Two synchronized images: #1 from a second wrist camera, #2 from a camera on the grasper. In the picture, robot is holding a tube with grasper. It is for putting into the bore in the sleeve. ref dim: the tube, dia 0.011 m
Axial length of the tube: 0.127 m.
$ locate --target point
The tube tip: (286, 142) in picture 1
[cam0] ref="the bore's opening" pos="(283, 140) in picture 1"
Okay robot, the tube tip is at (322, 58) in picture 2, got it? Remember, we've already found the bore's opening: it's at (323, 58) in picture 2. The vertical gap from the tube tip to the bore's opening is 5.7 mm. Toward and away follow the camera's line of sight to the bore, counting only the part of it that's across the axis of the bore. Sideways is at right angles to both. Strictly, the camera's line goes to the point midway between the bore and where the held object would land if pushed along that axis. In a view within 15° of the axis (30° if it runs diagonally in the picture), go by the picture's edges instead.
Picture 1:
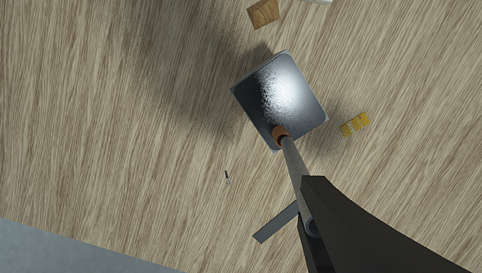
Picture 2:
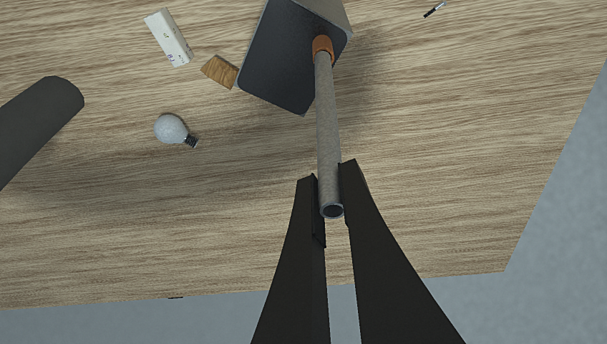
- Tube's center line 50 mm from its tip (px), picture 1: (294, 160)
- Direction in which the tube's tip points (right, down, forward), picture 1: [0.08, -0.23, 0.97]
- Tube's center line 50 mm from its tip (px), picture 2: (325, 100)
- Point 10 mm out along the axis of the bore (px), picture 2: (324, 64)
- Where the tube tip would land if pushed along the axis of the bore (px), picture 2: (322, 55)
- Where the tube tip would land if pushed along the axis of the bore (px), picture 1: (285, 140)

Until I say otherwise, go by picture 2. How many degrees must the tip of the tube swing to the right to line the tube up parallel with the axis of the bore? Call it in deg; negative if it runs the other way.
-1.1

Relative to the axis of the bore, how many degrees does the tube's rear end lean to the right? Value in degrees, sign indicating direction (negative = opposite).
-1.1

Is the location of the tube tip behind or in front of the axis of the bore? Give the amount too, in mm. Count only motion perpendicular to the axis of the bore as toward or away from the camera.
In front, 2.1 mm

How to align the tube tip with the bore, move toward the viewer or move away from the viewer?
Away

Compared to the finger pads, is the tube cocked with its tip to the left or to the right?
Right

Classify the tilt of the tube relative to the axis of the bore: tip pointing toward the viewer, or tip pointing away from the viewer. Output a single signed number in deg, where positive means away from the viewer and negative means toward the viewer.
-4.4
